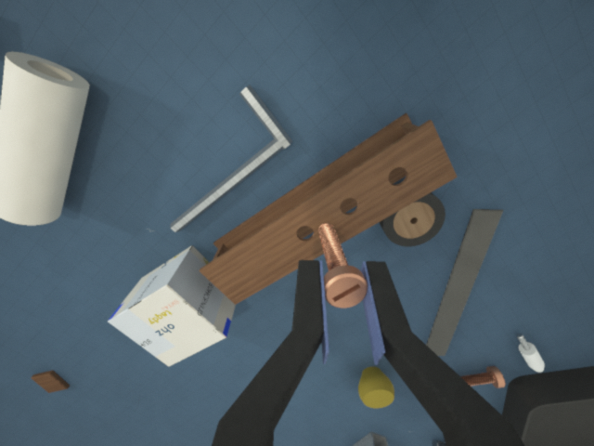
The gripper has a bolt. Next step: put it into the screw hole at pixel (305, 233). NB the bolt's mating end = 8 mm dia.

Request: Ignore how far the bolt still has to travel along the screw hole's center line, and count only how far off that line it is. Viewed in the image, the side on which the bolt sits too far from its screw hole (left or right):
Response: Right

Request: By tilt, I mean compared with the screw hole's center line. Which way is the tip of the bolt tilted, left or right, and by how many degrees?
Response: Left, 3 degrees

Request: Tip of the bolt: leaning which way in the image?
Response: Left

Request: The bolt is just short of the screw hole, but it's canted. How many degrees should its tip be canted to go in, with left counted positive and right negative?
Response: -3°
